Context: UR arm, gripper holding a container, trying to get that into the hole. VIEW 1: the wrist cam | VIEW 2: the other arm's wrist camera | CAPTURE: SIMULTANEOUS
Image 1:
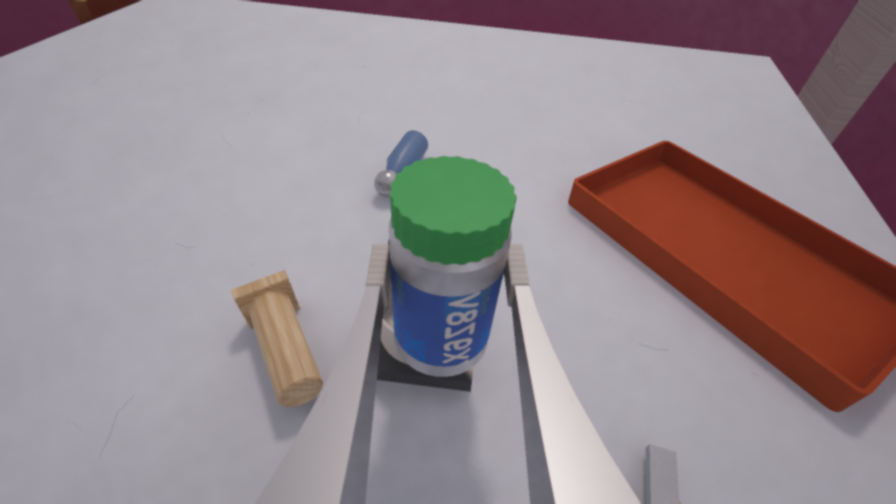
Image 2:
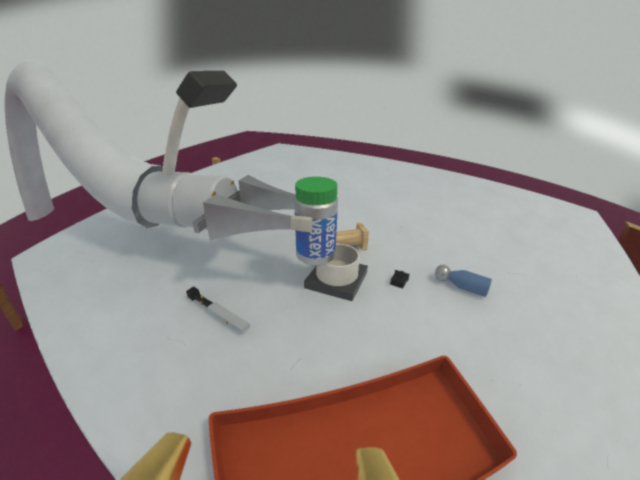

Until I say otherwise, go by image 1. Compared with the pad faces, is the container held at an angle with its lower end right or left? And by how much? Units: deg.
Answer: left, 3°
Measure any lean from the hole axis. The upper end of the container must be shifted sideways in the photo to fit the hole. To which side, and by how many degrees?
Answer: Left, 2°
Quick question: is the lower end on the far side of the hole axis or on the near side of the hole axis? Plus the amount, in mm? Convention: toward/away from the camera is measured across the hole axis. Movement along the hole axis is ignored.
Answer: near side, 20.7 mm
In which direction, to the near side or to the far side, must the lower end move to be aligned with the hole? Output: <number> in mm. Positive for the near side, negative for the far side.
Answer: -20.7
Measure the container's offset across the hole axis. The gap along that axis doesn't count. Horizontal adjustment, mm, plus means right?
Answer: -7.7 mm
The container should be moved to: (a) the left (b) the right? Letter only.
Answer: a
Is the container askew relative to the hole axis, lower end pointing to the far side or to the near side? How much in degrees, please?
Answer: near side, 1°
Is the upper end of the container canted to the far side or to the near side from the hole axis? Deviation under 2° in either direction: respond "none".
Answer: none
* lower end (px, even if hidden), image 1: (441, 336)
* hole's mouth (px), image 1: (422, 297)
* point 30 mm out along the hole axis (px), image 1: (420, 251)
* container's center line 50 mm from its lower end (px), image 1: (448, 250)
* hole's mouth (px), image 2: (338, 254)
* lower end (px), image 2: (315, 254)
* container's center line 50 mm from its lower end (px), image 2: (316, 209)
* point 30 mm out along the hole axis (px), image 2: (339, 227)
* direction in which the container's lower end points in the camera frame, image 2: [-0.02, 0.85, 0.53]
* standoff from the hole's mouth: 1.3 mm
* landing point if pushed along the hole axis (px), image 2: (315, 255)
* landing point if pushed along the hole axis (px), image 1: (441, 337)
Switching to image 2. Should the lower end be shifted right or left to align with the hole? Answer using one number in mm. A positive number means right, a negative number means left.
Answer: 21.9
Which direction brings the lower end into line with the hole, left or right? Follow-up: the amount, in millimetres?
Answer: right, 21.9 mm
